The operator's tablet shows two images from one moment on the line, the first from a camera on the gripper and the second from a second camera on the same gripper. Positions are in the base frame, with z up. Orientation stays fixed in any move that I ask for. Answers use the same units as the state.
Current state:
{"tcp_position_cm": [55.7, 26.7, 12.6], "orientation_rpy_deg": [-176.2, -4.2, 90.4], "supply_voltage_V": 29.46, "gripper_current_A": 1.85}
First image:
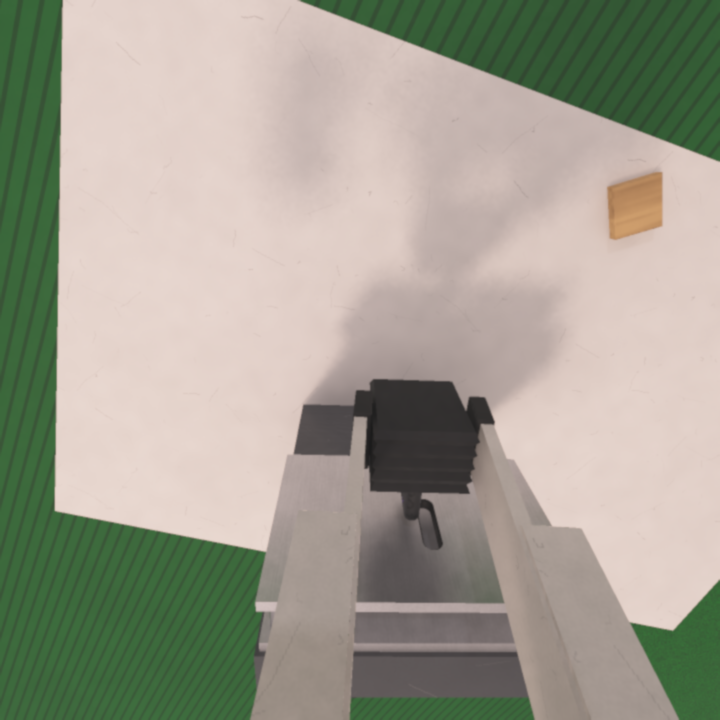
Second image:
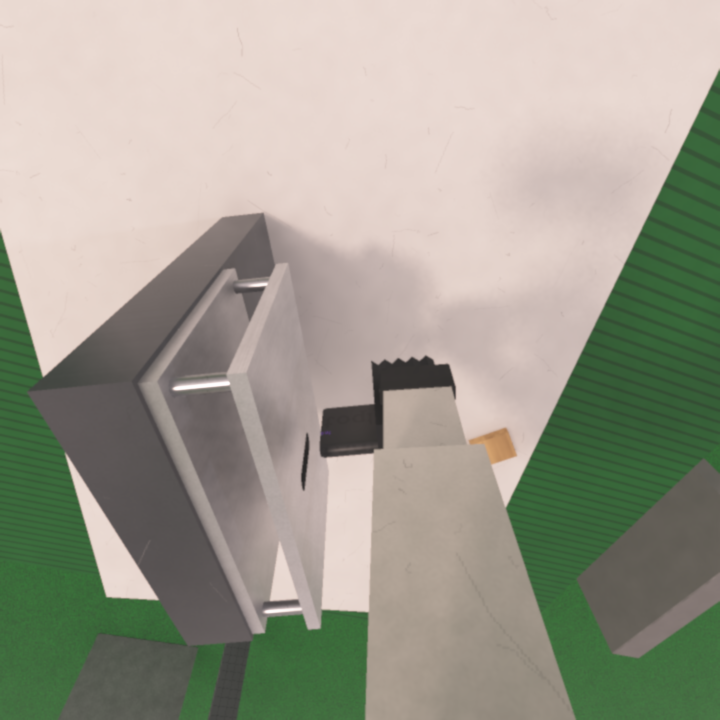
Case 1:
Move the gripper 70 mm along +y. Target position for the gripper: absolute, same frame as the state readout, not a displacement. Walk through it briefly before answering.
Now at [55.7, 26.7, 12.6]
Move by [0.0, 7.0, 0.0]
x: 55.7 + 0.0 = 55.7
y: 26.7 + 7.0 = 33.7
z: 12.6 + 0.0 = 12.6
So: [55.7, 33.7, 12.6]
